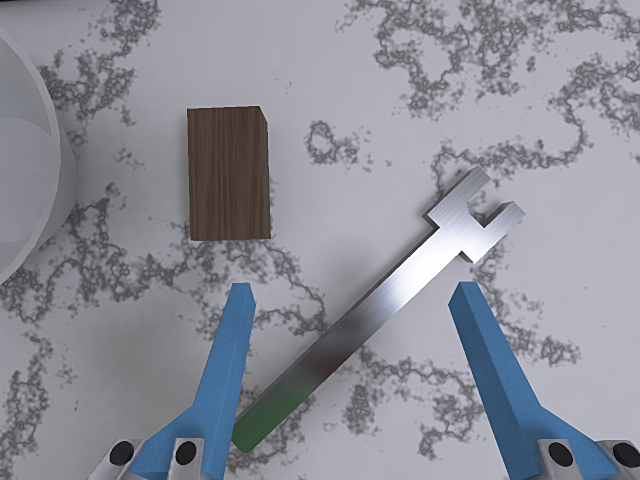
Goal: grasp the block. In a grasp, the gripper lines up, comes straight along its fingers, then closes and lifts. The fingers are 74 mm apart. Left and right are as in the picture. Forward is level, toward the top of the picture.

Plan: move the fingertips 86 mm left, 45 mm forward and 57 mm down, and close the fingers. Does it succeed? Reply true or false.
false
